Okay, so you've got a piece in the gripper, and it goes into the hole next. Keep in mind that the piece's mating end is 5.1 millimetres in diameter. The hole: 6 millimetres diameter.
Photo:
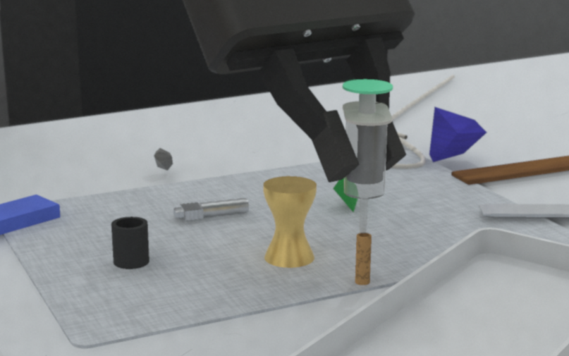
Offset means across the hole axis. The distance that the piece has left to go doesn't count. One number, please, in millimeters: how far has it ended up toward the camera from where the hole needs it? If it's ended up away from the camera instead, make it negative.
-4.0 mm
